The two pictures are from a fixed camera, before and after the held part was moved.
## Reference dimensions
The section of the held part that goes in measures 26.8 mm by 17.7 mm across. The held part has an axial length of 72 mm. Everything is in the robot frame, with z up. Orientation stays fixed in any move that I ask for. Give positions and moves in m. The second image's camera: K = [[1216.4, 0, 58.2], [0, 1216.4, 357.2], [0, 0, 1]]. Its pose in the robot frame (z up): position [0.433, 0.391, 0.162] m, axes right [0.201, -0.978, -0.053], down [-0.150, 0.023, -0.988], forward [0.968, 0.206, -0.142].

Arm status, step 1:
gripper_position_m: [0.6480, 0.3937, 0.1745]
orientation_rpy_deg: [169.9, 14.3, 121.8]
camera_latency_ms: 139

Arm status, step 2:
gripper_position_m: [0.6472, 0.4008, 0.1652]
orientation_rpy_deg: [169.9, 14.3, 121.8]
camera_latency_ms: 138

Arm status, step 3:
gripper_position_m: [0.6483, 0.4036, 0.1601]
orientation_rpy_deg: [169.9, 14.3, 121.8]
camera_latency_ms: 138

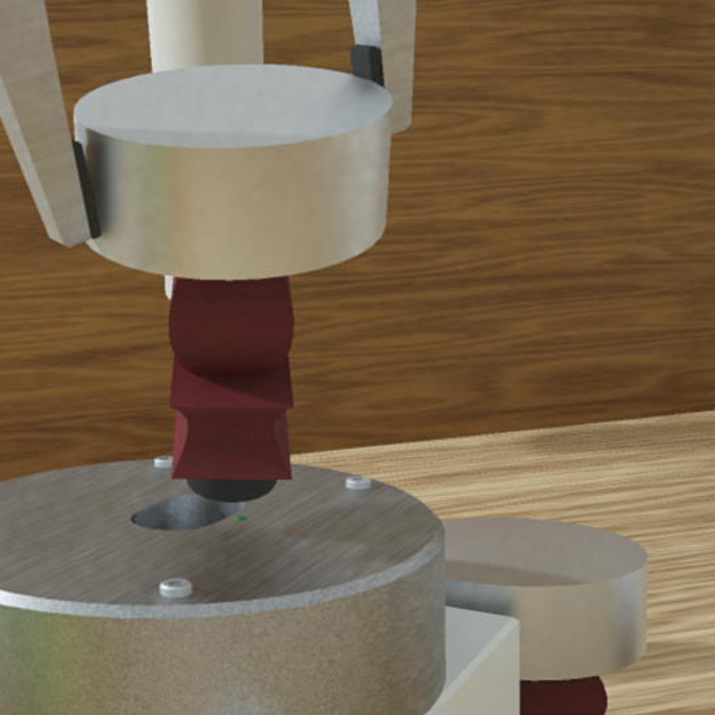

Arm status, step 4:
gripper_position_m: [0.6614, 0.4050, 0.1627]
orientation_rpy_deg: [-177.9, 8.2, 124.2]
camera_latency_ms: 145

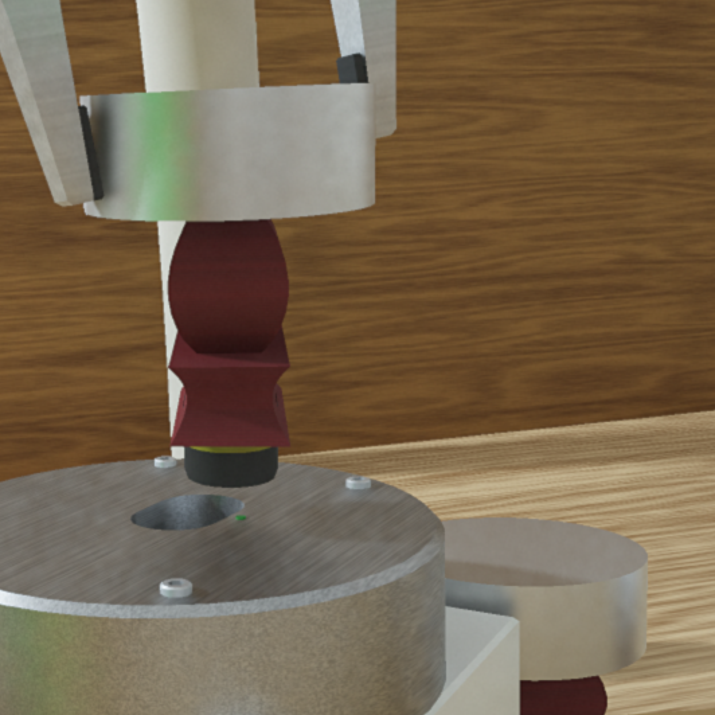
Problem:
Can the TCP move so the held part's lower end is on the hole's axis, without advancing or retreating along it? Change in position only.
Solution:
[0.0039, 0.0091, 0.0000]

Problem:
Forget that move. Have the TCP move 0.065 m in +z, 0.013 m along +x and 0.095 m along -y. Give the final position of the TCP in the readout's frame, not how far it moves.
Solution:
[0.6744, 0.3100, 0.2277]

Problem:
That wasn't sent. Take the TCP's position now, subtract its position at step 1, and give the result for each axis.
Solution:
[0.0134, 0.0113, -0.0118]
